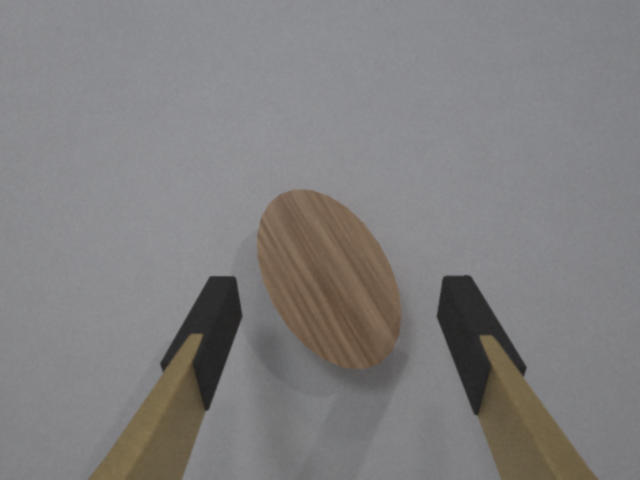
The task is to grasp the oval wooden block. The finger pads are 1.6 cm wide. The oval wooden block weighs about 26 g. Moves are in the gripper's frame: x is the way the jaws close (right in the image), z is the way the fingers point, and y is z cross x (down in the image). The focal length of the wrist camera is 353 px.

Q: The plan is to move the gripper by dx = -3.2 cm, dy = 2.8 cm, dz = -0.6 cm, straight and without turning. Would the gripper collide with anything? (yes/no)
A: yes

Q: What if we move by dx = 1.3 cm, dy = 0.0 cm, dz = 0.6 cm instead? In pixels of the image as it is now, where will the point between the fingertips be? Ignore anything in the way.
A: (375, 287)

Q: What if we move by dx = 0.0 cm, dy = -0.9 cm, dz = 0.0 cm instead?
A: (337, 274)
